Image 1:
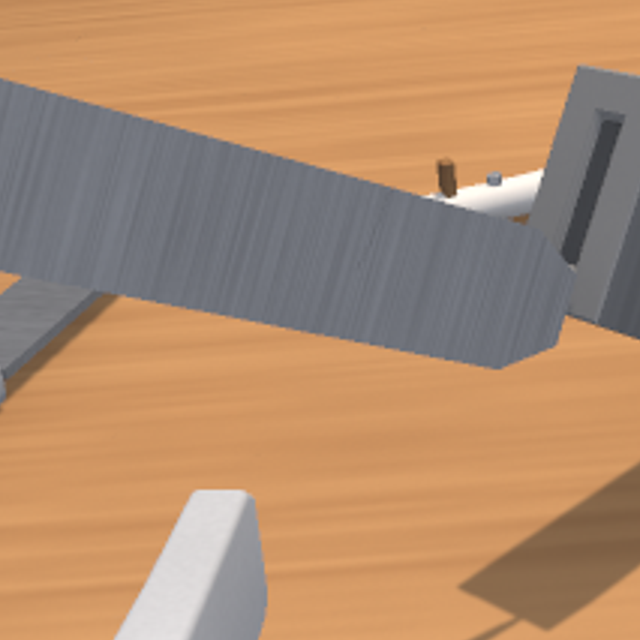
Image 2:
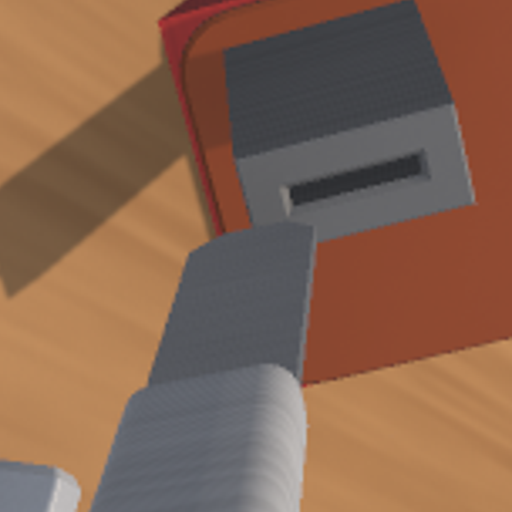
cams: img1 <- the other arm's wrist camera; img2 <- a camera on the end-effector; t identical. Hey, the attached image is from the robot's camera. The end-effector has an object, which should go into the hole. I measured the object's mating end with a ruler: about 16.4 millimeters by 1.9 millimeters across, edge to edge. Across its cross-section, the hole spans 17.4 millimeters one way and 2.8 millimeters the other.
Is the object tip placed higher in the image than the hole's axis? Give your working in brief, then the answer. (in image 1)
Leading end at [564, 309], hole at [585, 190]
Gap along the axis ≈ 0.6 mm
Pushed straight in, it lands at [566, 310]
Its miss has a component of 119.0 px down in the image
Scale that way ≈ 8.68 px/mm
Offset = 119.0 / 8.68 = 13.7 mm
Answer: No
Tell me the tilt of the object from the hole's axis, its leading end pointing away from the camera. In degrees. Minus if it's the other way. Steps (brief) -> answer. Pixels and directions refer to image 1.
If it were straight, the object would be seen about 38° from end-on
It's seen about 47° from end-on
Its back end leans 47 - 38 = 9° farther from the camera, so its leading end points closer to the camera
Answer: -9
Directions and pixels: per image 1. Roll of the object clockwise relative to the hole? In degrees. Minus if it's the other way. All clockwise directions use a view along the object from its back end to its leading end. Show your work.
Across its leading end, its midline runs from [553, 345] to [574, 274]
Matched to the hole, that would run from [554, 345] to [574, 274]
So it's rolled about 1° clockwise
Answer: +1
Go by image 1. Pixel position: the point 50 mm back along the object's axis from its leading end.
[191, 221]
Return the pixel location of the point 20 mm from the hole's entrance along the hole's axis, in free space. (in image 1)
[478, 144]
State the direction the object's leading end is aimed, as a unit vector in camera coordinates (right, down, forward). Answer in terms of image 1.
[0.74, 0.16, 0.65]
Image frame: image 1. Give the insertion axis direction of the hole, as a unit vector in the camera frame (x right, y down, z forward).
[0.62, 0.18, 0.77]
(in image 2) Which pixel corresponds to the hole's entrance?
[355, 183]
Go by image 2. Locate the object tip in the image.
[255, 230]
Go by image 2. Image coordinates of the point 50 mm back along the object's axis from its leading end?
[231, 343]
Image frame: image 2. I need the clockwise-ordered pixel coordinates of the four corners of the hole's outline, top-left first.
[287, 190], [418, 156], [423, 176], [292, 209]
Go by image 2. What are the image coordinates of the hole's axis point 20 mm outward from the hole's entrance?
[368, 242]
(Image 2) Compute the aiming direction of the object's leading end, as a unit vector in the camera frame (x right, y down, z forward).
[0.20, -0.34, 0.92]
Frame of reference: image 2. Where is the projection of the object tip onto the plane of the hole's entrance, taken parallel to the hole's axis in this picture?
[255, 229]
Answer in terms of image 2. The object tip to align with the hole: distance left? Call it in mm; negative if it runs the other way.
-13.7
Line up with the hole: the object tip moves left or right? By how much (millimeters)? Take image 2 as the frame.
Right, 13.7 mm
